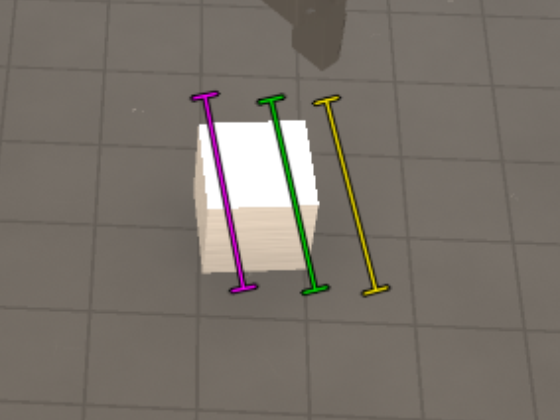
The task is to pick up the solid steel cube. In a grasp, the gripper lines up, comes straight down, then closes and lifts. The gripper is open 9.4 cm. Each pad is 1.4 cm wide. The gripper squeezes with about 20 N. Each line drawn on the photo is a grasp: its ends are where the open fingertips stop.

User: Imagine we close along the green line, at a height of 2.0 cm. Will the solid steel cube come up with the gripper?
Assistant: Yes.
